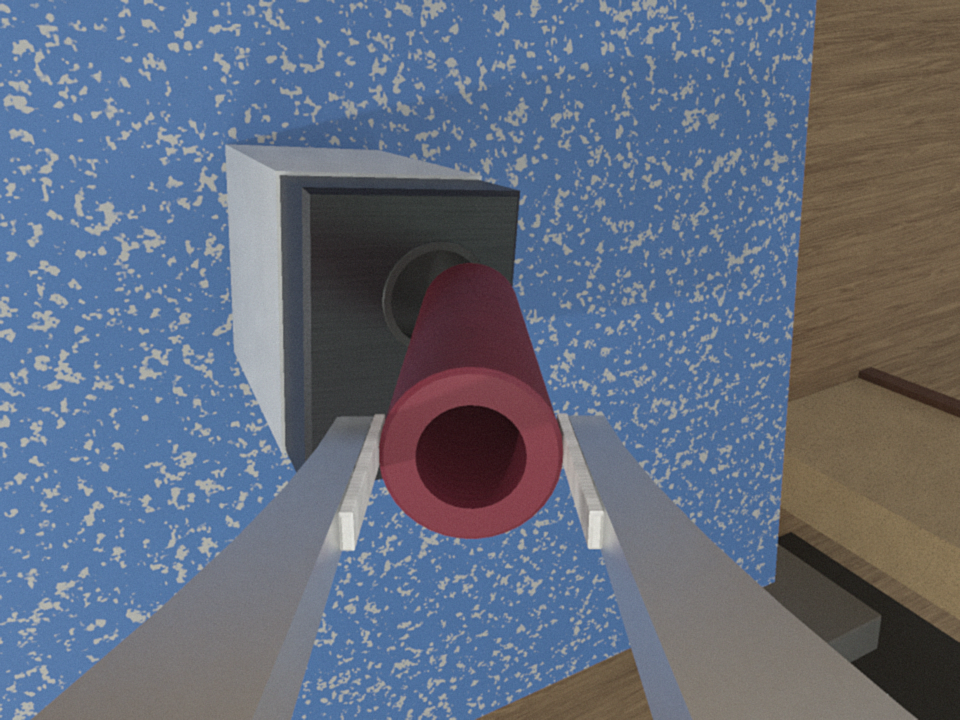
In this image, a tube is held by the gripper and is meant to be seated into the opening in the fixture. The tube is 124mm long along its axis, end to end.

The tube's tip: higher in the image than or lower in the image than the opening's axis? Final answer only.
lower
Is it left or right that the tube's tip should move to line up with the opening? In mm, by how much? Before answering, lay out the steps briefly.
Tip at (470, 311), opening at (437, 298)
Gap along the axis ≈ 12.2 mm
Pushed straight in, it lands at (456, 301)
Its miss has a component of 18.2 px right
Scale that way ≈ 2.72 px/mm
Offset = 18.2 / 2.72 = 6.7 mm
Answer: left, 6.7 mm
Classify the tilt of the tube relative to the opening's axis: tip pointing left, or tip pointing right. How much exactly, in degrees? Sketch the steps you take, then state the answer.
Tip at (470, 311)
50 mm back along its center line: (470, 349)
If it were straight, that would be at (545, 358)
The difference has a component of 68.4 px left
At about 3.34 px/mm, that's 68.4 / 3.34 = 20.5 mm
Its tail end leans asin(20.5 / 50) = 24° that way, so its tip points right
Answer: right, 24°
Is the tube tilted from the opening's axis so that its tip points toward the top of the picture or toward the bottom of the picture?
down
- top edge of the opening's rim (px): (436, 250)
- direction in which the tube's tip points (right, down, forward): [-0.01, -0.27, 0.96]
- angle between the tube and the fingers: 0°
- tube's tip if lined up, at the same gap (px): (451, 307)
